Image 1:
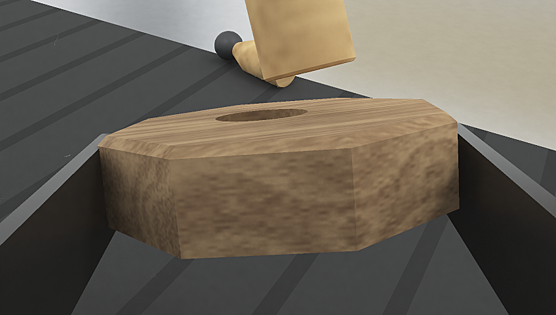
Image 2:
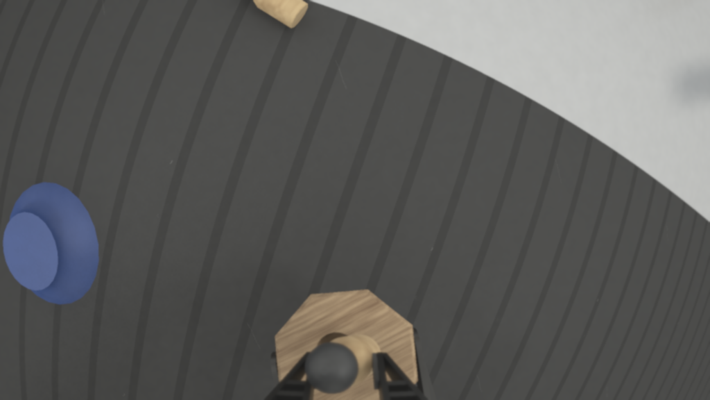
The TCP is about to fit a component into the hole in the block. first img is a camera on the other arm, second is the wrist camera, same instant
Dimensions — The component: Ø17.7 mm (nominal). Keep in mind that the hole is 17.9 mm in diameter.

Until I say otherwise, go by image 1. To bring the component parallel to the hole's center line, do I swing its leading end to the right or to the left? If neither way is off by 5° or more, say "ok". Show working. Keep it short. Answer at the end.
Leading end at (310, 71)
10 mm back along its center line: (297, 18)
If it were straight, that would be at (306, 16)
The difference has a component of 8.5 px to the left
At about 5.42 px/mm, that's 8.5 / 5.42 = 1.6 mm
Its tail end leans asin(1.6 / 10) = 9° that way, so its leading end points to the right
Final answer: Left

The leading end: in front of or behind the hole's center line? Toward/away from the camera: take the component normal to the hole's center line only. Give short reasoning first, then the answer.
Leading end at (310, 71), hole at (261, 114)
Gap along the axis ≈ 7.6 mm
Pushed straight in, it lands at (313, 111)
Its miss has a component of 1.1 px toward the viewer
Scale that way ≈ 0.57 px/mm
Offset = 1.1 / 0.57 = 1.9 mm
Final answer: In front

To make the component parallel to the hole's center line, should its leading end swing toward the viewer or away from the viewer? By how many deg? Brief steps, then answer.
If it were straight, the component would be seen about 88° from end-on
It's seen about 91° from end-on
Its tail end leans 91 - 88 = 3° away from the viewer, so its leading end points toward the viewer
Final answer: Away, 3°

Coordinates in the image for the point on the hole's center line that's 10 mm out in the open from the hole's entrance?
(257, 62)

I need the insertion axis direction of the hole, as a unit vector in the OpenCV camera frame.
[0.08, 0.98, 0.18]

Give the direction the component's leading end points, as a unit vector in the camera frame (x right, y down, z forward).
[0.23, 0.96, 0.12]

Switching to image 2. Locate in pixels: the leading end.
(359, 355)

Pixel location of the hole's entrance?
(336, 352)

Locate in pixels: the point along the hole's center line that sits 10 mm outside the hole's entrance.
(334, 355)

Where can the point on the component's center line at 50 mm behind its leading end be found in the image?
(324, 371)

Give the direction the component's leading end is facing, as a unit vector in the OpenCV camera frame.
[0.20, 0.31, 0.93]

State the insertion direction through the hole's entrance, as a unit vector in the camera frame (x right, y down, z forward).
[0.04, 0.28, 0.96]

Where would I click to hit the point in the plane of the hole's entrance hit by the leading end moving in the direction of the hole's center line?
(360, 353)

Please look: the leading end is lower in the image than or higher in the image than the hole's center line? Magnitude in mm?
Lower, 0.3 mm
